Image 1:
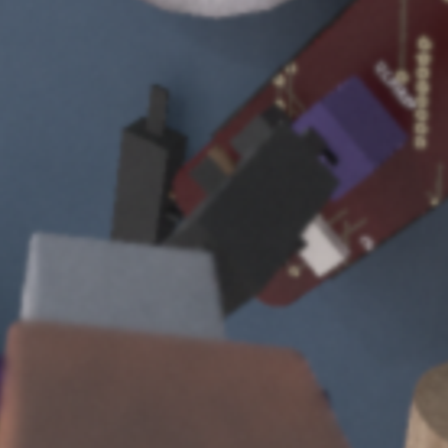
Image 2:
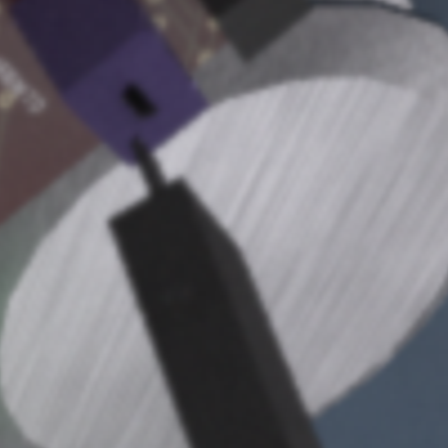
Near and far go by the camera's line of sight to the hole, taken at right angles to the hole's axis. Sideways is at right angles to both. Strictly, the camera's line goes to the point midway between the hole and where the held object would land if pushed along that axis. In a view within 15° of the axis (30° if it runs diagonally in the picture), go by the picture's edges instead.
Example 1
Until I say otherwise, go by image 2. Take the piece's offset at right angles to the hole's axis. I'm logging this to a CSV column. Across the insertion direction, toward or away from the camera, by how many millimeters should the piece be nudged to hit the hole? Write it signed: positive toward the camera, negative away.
2.9

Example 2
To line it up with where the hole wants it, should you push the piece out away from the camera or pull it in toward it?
Pull in

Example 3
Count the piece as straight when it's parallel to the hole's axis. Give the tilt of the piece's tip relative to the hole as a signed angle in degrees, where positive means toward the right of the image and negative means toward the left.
+8°

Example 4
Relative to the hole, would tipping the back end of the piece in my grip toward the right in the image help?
Yes

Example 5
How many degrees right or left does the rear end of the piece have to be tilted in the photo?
8° right.

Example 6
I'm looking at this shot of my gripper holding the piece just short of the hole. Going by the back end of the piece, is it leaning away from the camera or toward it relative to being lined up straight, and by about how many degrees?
Toward the camera, 5°

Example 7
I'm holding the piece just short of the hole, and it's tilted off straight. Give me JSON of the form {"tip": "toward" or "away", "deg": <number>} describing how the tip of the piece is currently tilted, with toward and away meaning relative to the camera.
{"tip": "away", "deg": 5}

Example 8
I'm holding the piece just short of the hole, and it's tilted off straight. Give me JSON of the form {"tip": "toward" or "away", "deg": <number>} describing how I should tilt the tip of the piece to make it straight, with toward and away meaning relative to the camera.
{"tip": "toward", "deg": 5}

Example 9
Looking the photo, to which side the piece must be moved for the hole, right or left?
Right
